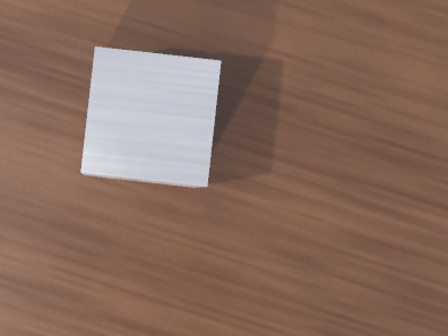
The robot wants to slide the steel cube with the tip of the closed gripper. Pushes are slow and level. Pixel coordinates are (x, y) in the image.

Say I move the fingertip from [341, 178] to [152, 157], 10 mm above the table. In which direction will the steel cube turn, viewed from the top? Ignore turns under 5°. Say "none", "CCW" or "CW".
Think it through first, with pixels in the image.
In the image, it goes mostly left.
The center of mass is at [147, 122].
The push's line passes below the center of mass.
Pushing left, below the center of mass, turns it clockwise.
Answer: CW
